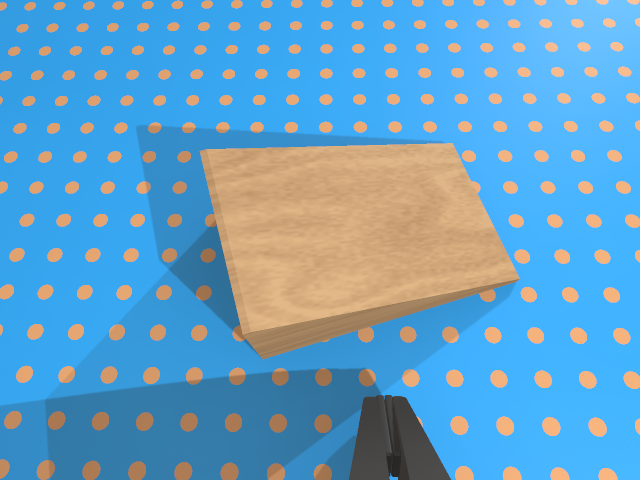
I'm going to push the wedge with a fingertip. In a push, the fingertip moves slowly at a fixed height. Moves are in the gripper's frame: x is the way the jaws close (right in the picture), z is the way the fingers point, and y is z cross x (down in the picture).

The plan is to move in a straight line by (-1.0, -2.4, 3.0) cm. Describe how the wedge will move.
It slides along with almost no turn.
